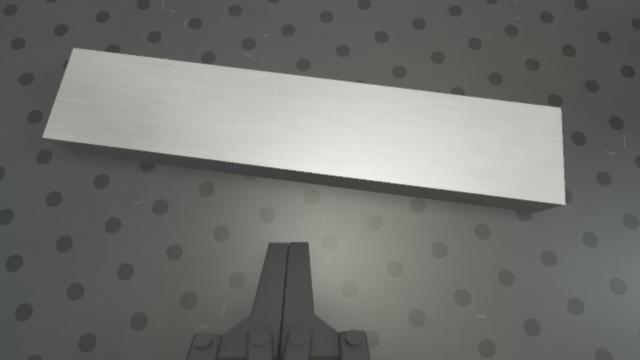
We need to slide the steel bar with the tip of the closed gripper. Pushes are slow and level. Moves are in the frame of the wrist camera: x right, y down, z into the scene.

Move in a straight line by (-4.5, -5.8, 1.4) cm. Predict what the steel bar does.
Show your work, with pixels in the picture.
The push goes from (289, 255) to (187, 112).
In the picture, it goes mostly up.
The center of mass is at (307, 131).
The push's line passes left of the center of mass.
Pushing up, left of the center of mass, turns it clockwise.
Answer: It slides, and turns clockwise by about 15° (seen from above).

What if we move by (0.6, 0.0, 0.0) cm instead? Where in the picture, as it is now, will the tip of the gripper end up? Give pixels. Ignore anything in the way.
(304, 255)

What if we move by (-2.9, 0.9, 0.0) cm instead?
(214, 279)
